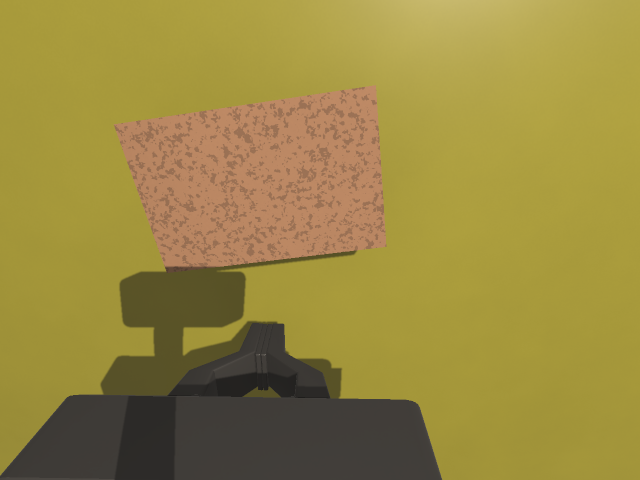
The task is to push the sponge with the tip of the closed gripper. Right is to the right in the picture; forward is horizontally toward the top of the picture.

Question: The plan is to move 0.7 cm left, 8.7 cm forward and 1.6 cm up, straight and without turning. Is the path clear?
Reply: No

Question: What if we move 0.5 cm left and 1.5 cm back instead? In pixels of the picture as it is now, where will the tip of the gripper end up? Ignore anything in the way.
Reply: (260, 362)

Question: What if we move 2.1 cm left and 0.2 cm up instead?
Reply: (228, 343)

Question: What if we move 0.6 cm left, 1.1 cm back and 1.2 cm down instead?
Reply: (262, 341)

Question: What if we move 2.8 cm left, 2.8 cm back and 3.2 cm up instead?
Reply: (201, 435)
